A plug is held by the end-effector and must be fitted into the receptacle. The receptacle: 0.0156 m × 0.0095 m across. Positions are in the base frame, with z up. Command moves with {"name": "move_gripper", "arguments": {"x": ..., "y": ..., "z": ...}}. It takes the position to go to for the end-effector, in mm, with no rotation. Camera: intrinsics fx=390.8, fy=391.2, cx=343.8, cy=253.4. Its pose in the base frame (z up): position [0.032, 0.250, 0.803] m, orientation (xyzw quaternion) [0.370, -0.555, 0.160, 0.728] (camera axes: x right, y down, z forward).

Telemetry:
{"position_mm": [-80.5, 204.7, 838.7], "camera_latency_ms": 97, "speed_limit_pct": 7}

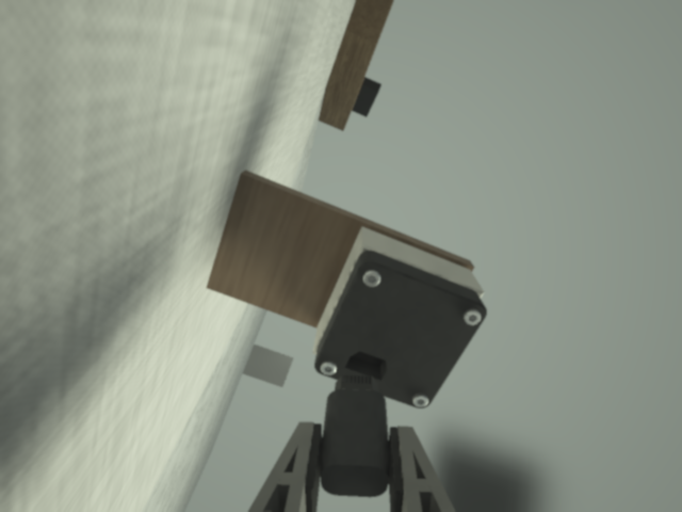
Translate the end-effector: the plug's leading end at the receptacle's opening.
{"name": "move_gripper", "arguments": {"x": -88.0, "y": 191.0, "z": 844.0}}
